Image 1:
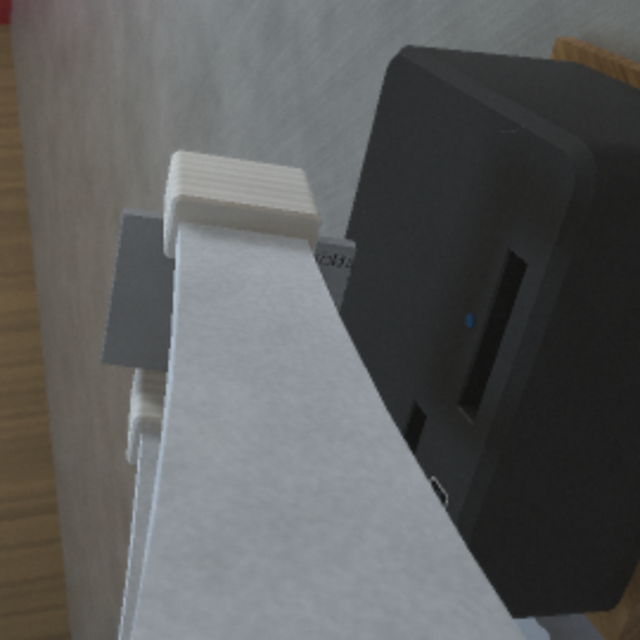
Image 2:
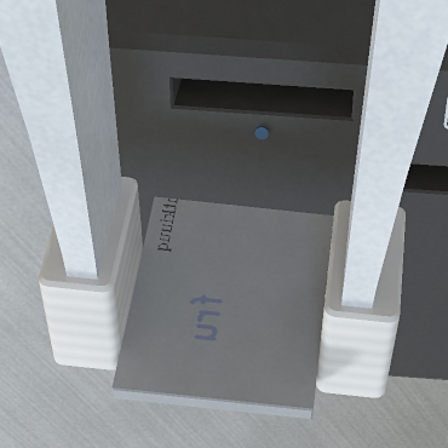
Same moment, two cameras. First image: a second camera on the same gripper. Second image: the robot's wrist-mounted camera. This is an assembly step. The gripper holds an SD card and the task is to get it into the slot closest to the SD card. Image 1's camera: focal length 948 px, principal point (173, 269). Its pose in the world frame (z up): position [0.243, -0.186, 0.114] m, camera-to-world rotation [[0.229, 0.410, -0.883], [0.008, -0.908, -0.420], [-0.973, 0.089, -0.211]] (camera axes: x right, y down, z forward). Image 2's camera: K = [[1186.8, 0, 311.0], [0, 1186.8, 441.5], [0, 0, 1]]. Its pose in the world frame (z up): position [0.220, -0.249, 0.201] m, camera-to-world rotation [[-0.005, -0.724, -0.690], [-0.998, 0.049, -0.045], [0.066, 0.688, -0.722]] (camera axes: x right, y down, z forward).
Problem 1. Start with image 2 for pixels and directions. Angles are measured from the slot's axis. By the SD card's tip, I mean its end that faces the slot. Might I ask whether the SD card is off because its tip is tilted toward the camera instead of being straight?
Yes

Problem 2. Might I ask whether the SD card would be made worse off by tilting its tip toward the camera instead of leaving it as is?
Yes

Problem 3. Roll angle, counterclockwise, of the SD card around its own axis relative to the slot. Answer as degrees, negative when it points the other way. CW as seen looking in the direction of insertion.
-2

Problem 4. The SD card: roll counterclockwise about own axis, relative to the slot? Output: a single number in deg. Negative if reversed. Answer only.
-2

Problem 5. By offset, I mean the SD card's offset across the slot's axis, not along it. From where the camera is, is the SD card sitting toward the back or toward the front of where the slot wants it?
back

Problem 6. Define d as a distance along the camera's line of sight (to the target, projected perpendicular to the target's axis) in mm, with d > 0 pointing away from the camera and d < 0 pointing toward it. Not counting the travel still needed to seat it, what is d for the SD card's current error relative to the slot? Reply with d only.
4.7
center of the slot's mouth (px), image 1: (489, 339)
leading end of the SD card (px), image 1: (335, 319)
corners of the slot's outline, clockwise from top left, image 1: (508, 250), (525, 264), (472, 422), (457, 406)
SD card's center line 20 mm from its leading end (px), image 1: (196, 299)
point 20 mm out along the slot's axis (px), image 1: (363, 338)
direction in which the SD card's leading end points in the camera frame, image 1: [0.99, 0.14, 0.07]
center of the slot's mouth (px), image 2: (262, 98)
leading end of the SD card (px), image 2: (244, 210)
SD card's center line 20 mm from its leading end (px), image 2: (225, 326)
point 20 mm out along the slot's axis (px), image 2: (248, 170)
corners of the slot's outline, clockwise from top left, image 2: (171, 78), (353, 91), (351, 118), (173, 106)
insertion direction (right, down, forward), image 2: [0.06, -0.68, 0.73]
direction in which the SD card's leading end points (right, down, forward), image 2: [0.09, -0.83, 0.55]
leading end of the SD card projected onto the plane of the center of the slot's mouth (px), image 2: (260, 128)
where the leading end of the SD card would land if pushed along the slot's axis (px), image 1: (474, 321)

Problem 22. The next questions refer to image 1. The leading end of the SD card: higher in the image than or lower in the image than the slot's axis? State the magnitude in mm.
higher, 2.6 mm

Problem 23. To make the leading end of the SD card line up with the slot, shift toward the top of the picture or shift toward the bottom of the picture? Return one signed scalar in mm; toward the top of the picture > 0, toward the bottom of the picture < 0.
-2.6

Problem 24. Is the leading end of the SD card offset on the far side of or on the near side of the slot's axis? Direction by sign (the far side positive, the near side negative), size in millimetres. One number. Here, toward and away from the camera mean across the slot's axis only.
+3.9

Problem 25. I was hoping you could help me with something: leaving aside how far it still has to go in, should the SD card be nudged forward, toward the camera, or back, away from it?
forward
